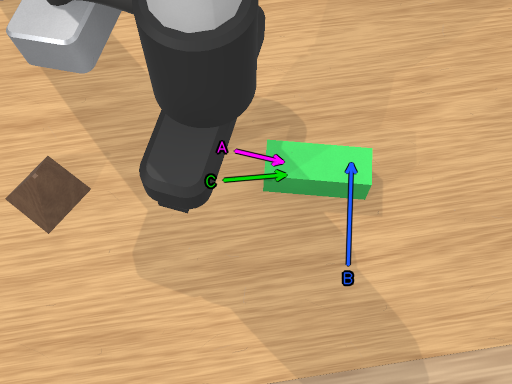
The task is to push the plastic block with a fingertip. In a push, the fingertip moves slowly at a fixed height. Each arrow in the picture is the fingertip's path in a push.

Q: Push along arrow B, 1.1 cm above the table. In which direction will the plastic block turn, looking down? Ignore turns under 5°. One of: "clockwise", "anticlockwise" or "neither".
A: anticlockwise
